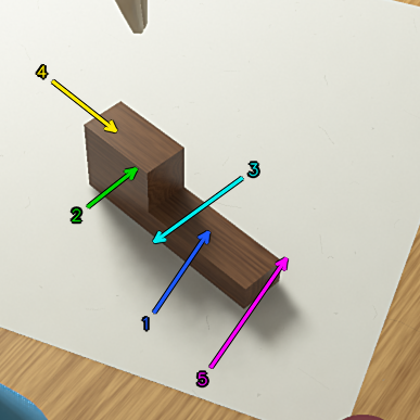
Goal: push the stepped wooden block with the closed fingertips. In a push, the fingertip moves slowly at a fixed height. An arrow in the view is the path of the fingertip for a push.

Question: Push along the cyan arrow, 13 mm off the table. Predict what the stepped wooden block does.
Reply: It slides, and turns clockwise by about 35° (seen from above).
